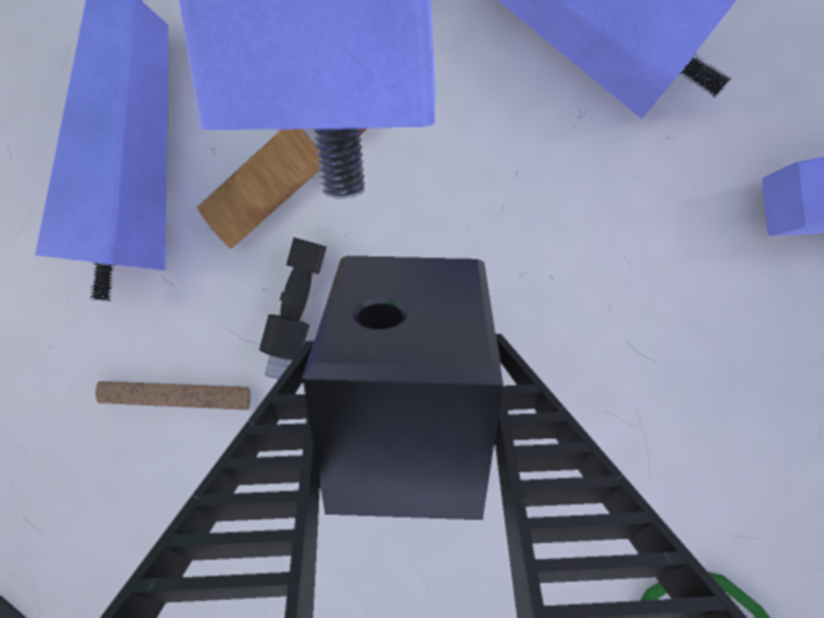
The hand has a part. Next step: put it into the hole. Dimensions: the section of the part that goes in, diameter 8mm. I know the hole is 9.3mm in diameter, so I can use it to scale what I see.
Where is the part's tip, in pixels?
(344, 191)

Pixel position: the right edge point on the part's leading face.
(365, 190)

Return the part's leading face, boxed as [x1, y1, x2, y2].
[322, 184, 365, 199]

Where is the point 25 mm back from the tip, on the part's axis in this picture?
(327, 34)

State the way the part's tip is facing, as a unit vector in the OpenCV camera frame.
[0.02, 0.83, 0.56]

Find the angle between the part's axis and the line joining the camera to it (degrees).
69.8°

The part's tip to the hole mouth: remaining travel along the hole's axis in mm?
22.6 mm

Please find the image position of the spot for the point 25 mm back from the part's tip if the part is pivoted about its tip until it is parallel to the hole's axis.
(331, 34)

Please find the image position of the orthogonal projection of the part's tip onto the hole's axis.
(375, 205)

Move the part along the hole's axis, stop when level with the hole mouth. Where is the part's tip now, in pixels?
(352, 295)

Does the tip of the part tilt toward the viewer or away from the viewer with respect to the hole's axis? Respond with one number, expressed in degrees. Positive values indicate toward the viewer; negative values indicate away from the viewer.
1.5

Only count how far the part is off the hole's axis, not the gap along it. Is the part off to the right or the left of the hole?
It's off to the left.

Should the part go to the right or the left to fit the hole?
It should go to the right.

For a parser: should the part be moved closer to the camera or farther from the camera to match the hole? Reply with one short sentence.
It should be moved closer to the camera.

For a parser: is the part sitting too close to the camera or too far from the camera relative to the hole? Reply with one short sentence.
It is too far from the camera.

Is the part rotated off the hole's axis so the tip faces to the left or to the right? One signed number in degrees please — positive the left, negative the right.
-1.6

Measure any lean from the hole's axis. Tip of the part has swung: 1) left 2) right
2
